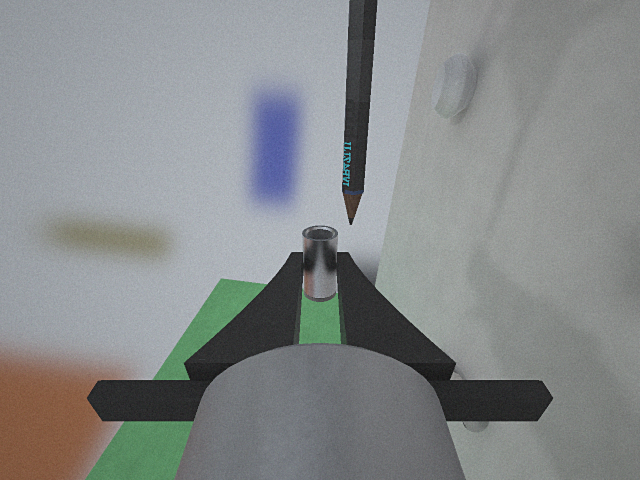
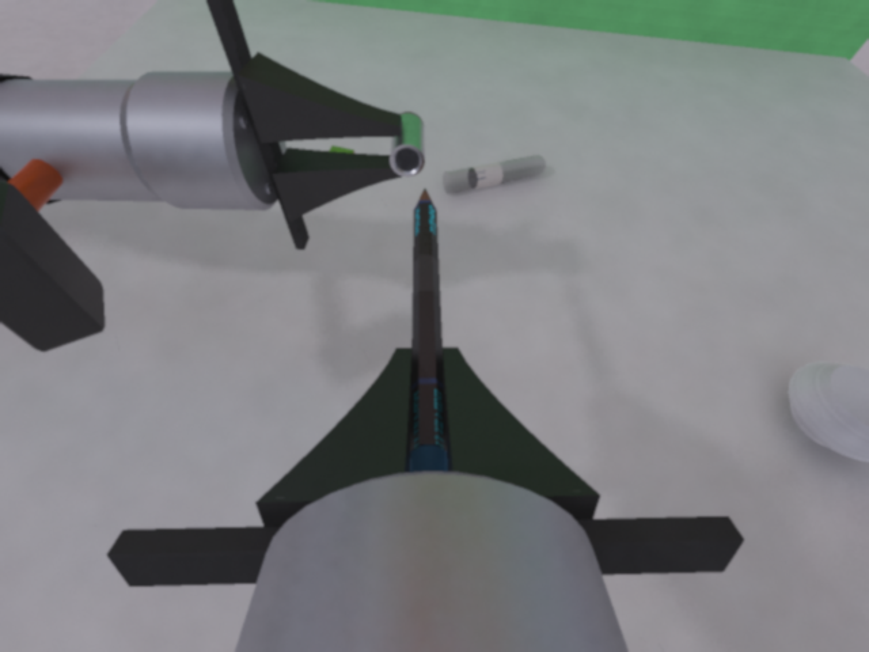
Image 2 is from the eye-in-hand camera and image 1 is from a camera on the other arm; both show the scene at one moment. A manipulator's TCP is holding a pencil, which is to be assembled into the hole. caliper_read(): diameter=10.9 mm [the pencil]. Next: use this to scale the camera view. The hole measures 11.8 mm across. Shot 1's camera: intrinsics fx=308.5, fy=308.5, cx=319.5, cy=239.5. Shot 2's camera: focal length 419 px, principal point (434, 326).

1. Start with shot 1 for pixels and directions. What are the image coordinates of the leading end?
(350, 224)
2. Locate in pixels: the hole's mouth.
(320, 232)
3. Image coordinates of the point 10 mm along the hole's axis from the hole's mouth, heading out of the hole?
(320, 212)
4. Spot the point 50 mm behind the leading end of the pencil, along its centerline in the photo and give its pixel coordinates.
(356, 111)
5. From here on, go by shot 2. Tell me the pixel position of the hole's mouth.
(407, 161)
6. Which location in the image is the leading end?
(424, 189)
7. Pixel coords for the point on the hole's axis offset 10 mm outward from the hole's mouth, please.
(406, 172)
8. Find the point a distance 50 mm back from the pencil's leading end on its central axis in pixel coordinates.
(425, 256)
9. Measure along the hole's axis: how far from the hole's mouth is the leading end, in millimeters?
0.7 mm
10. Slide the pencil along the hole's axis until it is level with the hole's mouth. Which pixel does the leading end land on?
(424, 188)
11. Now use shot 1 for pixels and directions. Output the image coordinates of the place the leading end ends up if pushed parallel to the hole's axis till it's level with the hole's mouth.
(350, 225)
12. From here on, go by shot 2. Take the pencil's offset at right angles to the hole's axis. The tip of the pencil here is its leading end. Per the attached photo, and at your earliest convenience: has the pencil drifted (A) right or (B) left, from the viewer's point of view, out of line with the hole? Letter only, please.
A
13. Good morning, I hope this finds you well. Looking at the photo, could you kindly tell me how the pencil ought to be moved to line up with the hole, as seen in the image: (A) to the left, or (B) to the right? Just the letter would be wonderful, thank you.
A
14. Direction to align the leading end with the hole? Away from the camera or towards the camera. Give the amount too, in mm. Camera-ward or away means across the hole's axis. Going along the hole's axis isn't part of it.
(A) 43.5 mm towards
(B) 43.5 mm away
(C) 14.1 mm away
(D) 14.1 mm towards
D
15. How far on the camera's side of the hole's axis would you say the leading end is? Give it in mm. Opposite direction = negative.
-14.1
